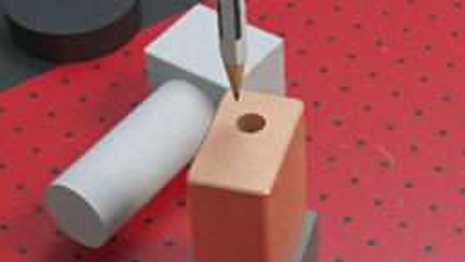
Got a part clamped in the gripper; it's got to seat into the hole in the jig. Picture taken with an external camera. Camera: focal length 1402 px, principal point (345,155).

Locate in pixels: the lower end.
(236,100)

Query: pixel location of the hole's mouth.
(250,123)

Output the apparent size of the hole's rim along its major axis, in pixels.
30 px

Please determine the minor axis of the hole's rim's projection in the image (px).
20 px

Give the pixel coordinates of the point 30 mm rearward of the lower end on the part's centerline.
(230,10)

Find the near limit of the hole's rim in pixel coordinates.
(251,133)

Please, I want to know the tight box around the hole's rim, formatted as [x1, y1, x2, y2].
[235, 113, 265, 133]

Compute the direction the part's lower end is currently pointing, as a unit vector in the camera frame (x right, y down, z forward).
[0.00, 0.74, 0.67]

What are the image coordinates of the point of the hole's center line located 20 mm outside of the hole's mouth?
(247,66)

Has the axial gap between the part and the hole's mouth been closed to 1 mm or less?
No

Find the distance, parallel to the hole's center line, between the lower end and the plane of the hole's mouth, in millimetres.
5 mm

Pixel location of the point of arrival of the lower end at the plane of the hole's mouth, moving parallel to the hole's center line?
(237,116)

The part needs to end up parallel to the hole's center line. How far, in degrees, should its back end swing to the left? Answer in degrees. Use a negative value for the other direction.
0

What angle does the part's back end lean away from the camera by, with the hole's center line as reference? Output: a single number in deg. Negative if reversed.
2

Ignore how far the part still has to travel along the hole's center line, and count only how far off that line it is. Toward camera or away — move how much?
3 mm toward the camera.

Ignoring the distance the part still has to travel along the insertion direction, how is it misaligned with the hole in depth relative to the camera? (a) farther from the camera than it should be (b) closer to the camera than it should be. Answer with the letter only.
a
